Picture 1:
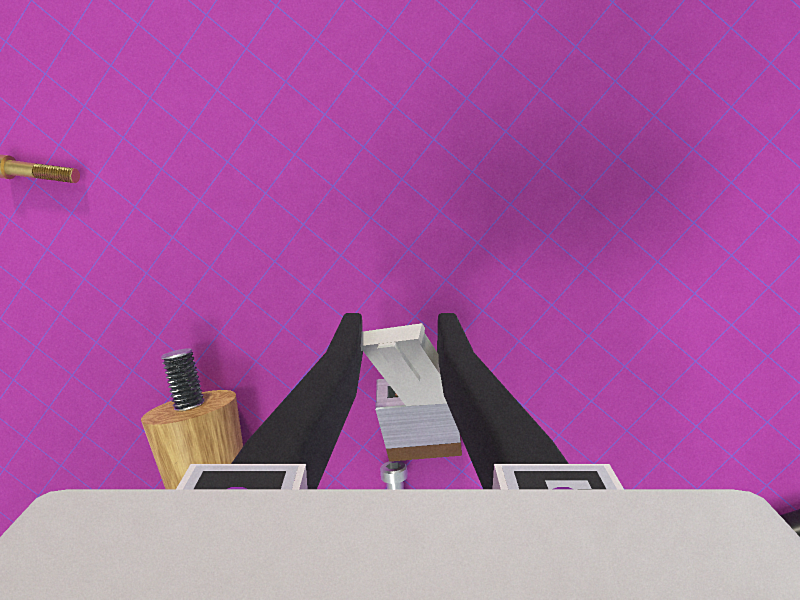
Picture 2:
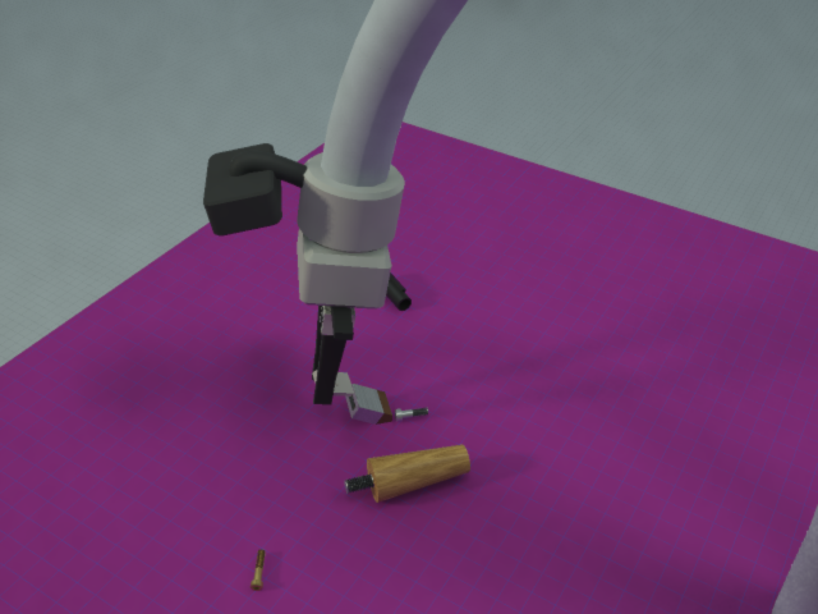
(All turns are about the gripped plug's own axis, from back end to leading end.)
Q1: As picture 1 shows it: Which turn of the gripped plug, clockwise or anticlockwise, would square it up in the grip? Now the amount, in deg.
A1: 13.6° anticlockwise
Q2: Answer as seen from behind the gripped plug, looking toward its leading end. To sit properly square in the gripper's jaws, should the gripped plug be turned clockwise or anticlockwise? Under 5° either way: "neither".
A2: Anticlockwise
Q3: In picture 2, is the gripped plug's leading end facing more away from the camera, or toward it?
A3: Away
